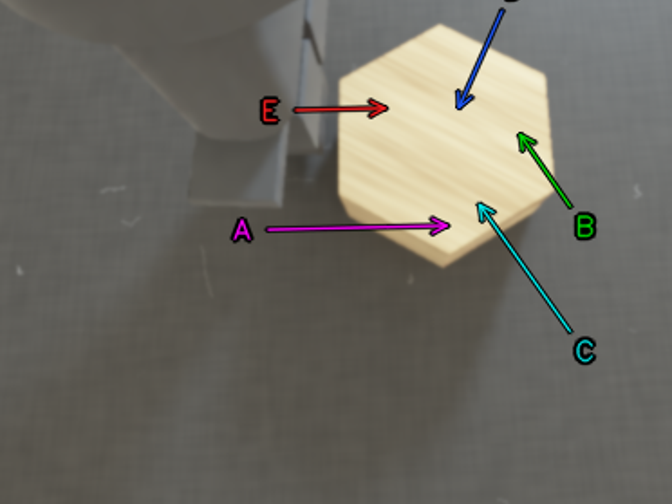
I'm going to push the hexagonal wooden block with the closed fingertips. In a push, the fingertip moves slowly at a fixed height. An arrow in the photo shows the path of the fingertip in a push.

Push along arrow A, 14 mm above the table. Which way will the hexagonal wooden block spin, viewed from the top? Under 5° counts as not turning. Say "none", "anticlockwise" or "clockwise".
anticlockwise
